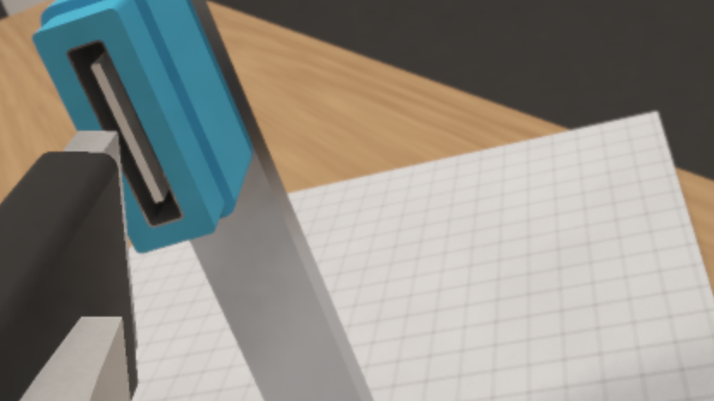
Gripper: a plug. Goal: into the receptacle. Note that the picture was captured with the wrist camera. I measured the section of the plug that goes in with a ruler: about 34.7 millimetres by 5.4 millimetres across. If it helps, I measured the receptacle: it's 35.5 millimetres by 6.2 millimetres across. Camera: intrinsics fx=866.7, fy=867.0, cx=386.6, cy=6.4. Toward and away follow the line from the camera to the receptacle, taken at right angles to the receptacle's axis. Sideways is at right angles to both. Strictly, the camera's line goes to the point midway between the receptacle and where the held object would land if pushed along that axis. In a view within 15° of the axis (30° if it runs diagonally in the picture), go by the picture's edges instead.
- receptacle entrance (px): [126, 137]
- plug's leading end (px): [109, 243]
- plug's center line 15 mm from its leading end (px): [70, 312]
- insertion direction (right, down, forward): [0.01, -0.31, 0.95]
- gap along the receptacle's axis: 32 mm
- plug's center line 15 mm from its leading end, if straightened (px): [70, 312]
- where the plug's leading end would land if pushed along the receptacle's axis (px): [167, 140]
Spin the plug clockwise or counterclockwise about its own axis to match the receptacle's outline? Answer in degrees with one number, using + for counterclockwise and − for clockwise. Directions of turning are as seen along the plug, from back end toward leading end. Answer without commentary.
19
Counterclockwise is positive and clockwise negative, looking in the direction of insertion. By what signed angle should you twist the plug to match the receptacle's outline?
+19°
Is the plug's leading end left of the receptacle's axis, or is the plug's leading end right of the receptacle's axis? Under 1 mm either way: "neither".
right
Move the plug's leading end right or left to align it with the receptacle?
left
